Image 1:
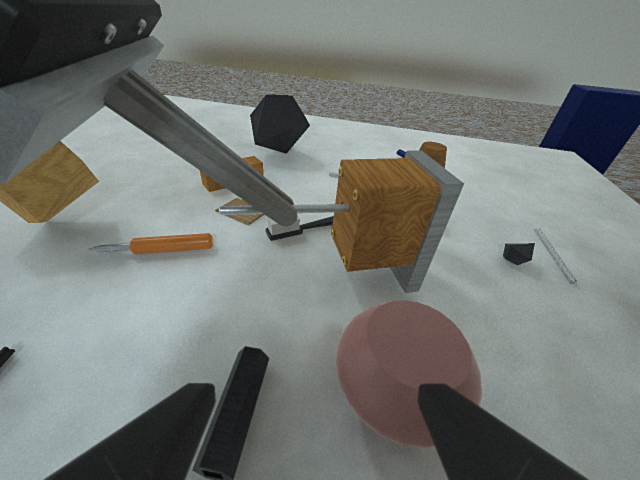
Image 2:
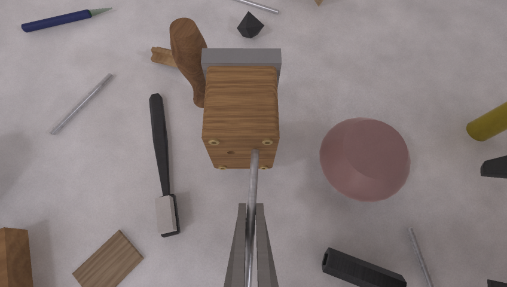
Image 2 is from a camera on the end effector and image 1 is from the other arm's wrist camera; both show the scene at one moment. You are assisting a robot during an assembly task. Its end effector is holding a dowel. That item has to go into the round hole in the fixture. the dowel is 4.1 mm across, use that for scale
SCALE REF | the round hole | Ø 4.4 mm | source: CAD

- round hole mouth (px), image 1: (342, 206)
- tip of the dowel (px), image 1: (349, 208)
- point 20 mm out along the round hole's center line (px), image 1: (306, 208)
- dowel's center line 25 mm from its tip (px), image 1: (299, 209)
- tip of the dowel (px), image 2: (255, 149)
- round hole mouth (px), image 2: (231, 152)
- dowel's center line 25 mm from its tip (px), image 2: (252, 199)
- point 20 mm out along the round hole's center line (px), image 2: (230, 190)
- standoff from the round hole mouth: 0.8 mm
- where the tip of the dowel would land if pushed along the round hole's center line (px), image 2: (255, 148)
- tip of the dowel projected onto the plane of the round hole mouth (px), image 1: (351, 207)
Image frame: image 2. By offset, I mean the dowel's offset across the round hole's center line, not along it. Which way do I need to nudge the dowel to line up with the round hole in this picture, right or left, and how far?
Left, 12.4 mm
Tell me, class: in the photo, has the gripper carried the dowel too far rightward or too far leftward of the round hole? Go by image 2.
It has carried it too far rightward.
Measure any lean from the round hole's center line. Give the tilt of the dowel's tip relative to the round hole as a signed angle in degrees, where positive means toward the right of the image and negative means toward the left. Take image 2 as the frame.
+4°
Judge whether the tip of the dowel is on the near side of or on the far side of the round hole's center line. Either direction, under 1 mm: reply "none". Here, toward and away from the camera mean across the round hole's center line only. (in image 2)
near side
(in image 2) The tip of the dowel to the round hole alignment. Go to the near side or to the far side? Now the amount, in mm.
far side, 6.9 mm
